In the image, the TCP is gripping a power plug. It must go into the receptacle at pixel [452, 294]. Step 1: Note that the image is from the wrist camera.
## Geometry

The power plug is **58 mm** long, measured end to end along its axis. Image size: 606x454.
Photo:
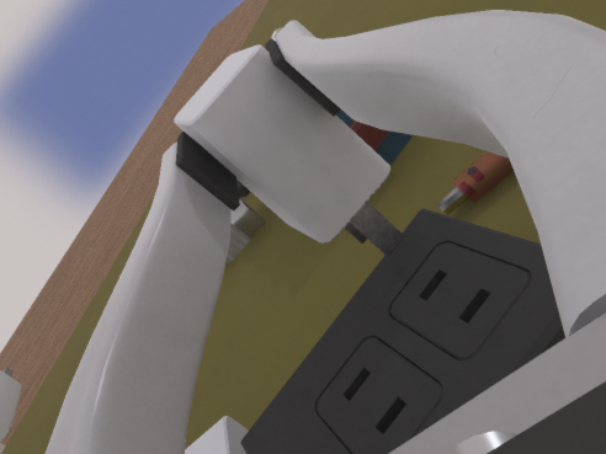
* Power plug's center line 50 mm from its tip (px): [236, 107]
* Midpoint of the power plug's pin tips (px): [382, 240]
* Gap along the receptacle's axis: 3.7 mm
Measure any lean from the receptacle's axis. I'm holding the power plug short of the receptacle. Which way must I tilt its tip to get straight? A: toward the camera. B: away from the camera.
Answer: B
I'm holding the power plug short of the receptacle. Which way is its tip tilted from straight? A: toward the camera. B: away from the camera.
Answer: A
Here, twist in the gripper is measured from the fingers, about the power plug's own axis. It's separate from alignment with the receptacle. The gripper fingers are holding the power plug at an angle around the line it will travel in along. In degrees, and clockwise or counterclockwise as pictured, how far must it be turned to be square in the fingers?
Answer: 22 degrees, clockwise
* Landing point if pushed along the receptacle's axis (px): [392, 249]
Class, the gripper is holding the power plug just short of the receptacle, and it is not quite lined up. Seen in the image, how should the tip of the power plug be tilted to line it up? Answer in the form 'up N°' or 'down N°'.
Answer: up 2°
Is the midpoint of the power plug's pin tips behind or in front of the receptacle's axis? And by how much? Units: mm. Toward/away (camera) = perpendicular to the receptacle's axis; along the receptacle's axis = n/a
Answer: Behind, 25.6 mm
